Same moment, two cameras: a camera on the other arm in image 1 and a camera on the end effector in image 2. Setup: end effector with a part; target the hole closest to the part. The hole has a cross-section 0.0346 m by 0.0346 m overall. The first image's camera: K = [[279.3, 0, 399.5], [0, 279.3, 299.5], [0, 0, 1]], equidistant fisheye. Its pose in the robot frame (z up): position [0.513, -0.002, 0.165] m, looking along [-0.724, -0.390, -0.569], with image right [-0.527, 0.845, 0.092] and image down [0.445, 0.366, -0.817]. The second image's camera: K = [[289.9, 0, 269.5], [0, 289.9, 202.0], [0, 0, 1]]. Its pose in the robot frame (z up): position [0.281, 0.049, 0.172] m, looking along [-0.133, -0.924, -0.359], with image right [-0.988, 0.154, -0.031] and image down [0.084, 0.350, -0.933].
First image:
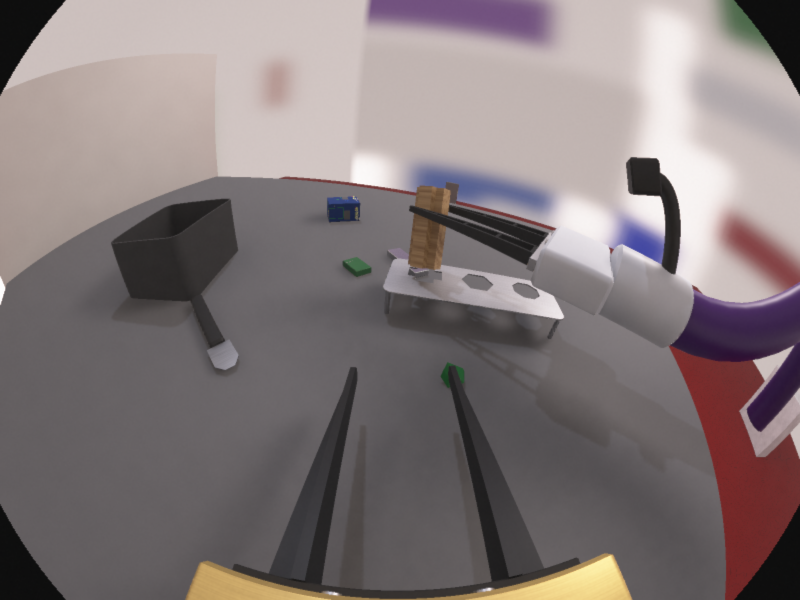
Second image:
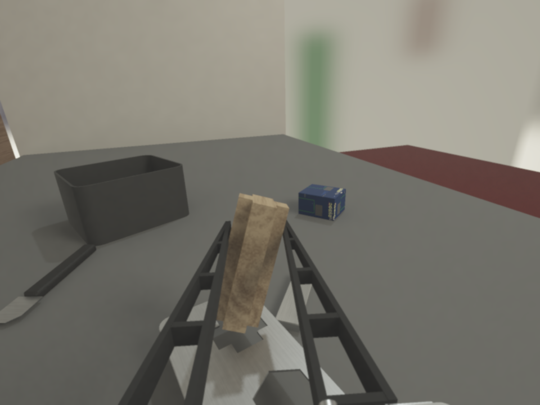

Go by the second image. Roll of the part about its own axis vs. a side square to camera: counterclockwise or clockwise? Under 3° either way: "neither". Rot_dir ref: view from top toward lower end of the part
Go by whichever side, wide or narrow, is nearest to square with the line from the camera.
Counterclockwise

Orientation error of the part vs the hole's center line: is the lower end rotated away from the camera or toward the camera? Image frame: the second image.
Toward

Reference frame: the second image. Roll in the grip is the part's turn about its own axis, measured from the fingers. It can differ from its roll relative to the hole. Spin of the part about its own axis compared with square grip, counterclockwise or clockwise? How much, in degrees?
Counterclockwise, 2°

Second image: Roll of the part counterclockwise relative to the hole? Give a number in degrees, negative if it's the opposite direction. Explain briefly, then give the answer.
Across its lower end, its midline runs from (211, 312) to (257, 321)
Matched to the hole, that would run from (213, 320) to (254, 314)
So it's rolled about 30° clockwise
=> -30
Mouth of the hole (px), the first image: (425, 273)
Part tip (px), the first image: (424, 266)
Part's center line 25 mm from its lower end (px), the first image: (427, 242)
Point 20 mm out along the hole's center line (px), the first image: (428, 255)
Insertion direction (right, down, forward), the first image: [-0.09, 0.82, 0.57]
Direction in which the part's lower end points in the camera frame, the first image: [-0.11, 0.96, 0.26]
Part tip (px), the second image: (234, 316)
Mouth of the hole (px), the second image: (238, 328)
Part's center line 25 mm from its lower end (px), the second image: (243, 281)
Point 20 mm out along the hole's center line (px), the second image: (235, 303)
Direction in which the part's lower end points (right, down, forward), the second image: [-0.24, 0.96, 0.16]
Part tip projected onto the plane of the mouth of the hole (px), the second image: (235, 326)
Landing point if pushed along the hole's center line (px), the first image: (423, 273)

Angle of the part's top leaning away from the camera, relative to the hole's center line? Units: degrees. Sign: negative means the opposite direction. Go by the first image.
19

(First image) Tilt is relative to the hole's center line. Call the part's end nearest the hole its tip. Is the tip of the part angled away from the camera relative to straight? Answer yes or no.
no
